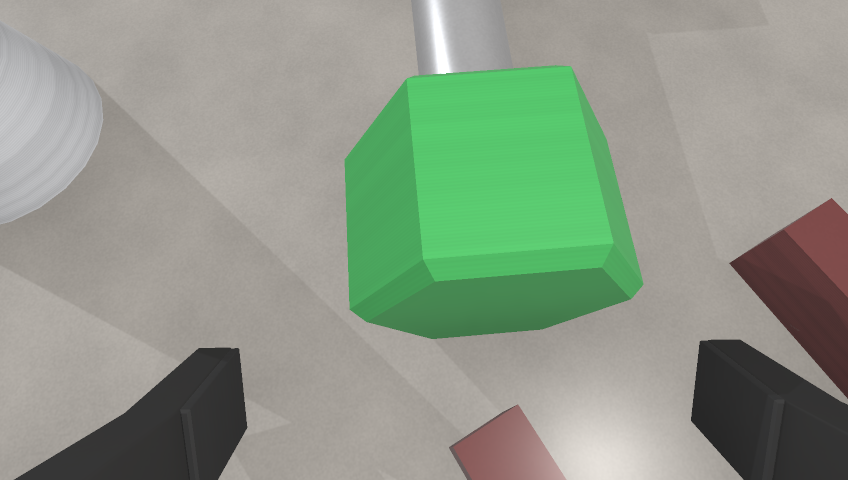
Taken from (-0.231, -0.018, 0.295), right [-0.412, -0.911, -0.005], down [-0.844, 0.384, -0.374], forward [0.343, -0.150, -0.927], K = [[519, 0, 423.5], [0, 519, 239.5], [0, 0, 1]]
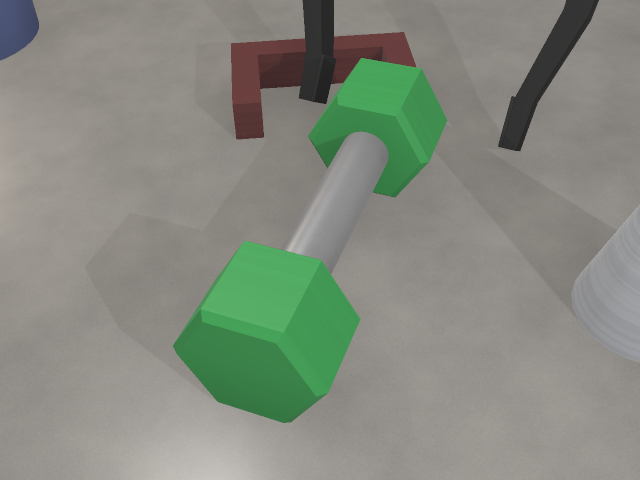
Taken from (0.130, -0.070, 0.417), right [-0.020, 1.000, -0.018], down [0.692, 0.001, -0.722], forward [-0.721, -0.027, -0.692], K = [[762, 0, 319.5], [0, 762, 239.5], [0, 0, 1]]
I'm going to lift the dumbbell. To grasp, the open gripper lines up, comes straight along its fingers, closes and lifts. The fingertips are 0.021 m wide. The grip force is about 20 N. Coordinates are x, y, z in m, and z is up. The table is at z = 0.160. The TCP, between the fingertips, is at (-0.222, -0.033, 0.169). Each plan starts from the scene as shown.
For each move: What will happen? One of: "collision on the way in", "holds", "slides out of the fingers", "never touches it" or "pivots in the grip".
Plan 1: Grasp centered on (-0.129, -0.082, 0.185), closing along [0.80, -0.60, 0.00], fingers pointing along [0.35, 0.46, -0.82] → collision on the way in
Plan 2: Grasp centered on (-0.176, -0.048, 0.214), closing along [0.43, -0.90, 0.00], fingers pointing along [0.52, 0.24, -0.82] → slides out of the fingers
